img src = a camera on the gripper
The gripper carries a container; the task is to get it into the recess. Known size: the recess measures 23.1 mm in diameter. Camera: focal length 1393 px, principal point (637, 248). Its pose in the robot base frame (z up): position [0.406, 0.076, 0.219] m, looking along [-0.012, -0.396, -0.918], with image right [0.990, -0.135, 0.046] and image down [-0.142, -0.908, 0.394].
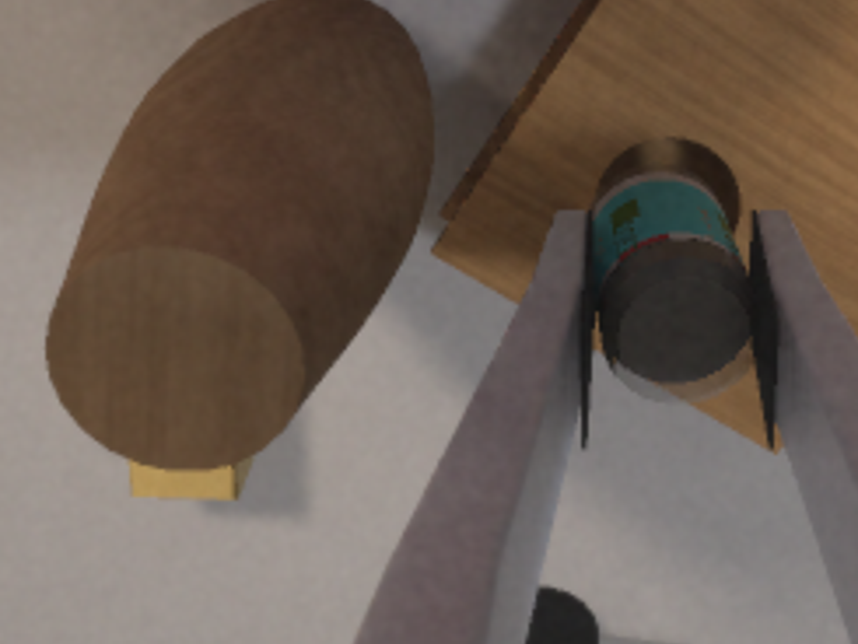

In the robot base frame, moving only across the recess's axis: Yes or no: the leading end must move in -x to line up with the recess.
No
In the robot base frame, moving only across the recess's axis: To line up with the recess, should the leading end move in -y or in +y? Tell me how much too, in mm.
+y, 1.7 mm
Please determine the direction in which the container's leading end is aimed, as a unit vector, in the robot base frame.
[-0.05, 0.01, -1.00]
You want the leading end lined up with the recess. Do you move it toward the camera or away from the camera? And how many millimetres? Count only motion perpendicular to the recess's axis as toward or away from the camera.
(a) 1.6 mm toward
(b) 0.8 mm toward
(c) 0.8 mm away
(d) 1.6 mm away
a
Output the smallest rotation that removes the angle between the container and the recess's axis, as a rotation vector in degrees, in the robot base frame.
[0, -3, 0]
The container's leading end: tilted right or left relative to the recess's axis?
Left
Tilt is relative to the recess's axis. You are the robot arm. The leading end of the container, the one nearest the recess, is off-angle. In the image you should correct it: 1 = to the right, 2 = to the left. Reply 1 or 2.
1
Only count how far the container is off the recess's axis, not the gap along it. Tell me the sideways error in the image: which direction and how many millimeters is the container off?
Left, 2.6 mm
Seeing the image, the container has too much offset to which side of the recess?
The left
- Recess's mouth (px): (667, 207)
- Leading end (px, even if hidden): (653, 224)
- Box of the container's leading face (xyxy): [597, 171, 708, 274]
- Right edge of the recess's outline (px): (740, 195)
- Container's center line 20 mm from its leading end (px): (667, 277)
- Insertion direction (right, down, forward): [-0.05, -0.39, 0.92]
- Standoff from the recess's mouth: 1.8 mm
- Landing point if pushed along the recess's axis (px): (652, 219)
